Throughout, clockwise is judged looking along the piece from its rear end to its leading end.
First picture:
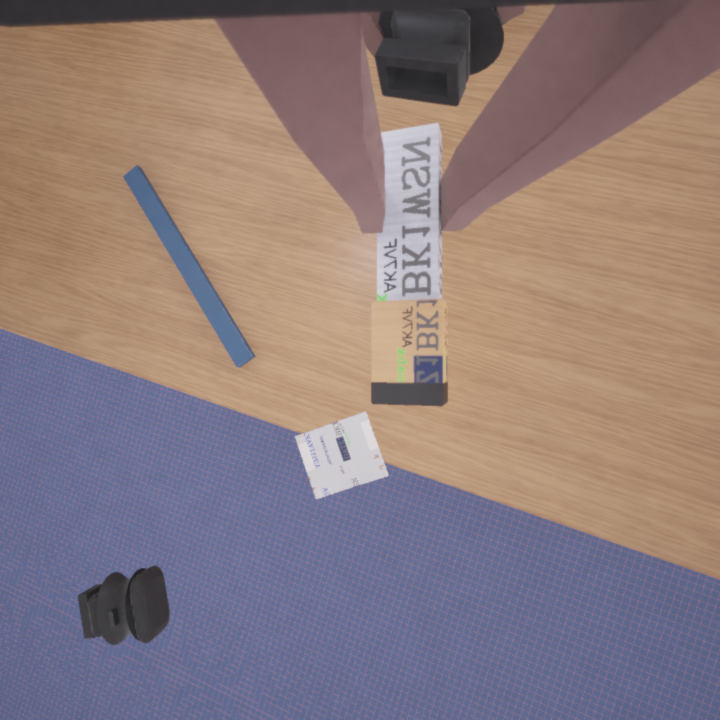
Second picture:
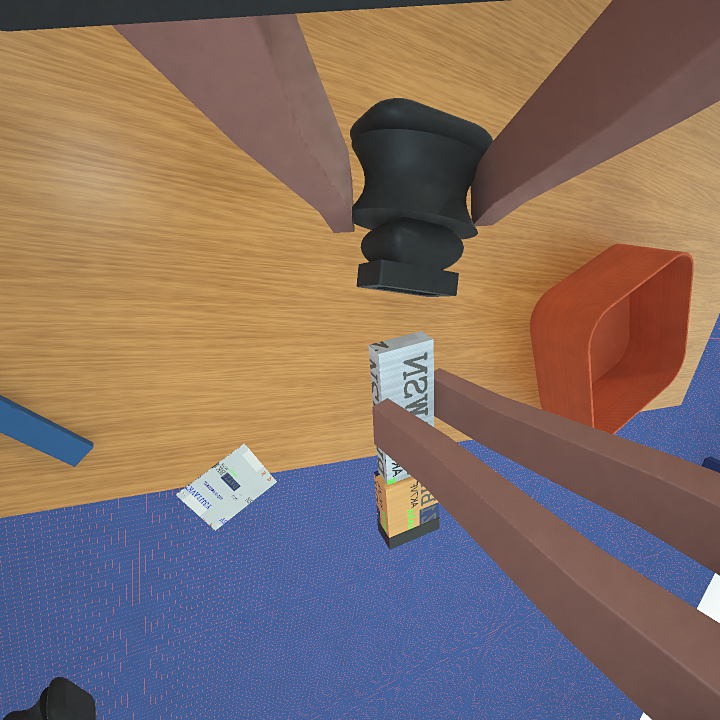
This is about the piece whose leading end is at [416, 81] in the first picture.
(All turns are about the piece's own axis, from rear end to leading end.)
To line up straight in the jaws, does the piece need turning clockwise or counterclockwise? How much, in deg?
27° clockwise
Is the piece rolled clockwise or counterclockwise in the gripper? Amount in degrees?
27° counterclockwise
